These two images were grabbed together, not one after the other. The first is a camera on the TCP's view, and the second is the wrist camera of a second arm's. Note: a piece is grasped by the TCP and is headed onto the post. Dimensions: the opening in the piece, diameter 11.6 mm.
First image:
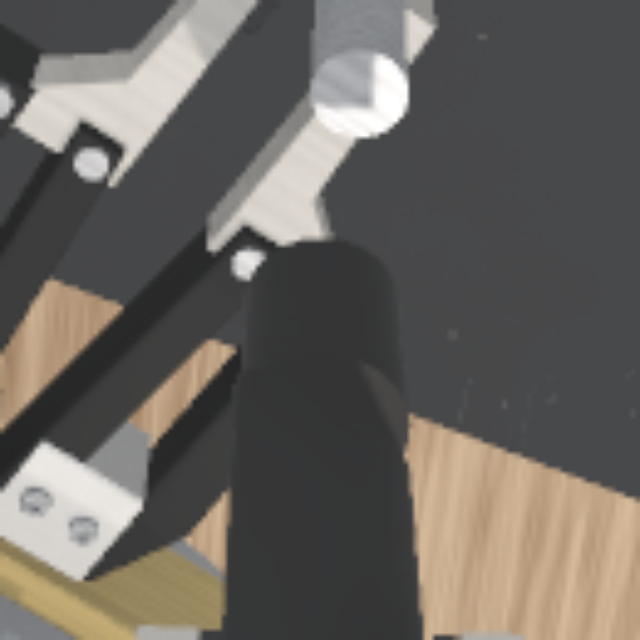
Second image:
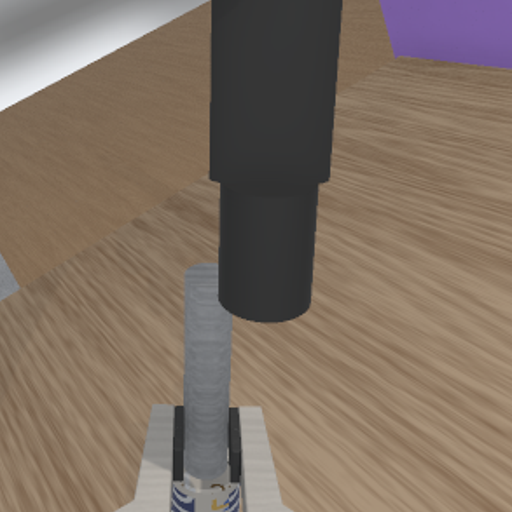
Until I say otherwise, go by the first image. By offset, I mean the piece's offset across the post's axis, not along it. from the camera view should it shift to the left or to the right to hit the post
to the right

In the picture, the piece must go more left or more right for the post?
More right

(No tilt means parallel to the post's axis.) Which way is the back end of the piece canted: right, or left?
It's canted right.

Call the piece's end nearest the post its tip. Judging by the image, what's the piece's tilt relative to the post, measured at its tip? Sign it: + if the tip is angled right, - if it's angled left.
-2°

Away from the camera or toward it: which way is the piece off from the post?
away

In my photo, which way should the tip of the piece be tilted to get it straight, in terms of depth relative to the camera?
Toward the camera
